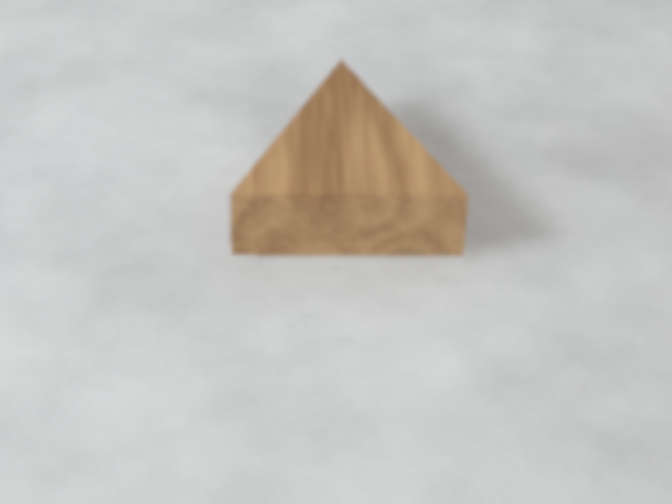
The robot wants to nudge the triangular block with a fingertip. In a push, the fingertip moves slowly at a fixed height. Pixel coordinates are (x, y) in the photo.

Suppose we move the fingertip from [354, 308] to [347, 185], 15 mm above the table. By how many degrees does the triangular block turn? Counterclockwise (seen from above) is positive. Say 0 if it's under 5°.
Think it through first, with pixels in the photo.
In the photo, it goes mostly up.
The center of mass is at [345, 175]. Projected to the push's height, it's at [345, 160].
The push's line passes through the center of mass.
Pushing up, through the center of mass, slides it with almost no turn.
Answer: 0
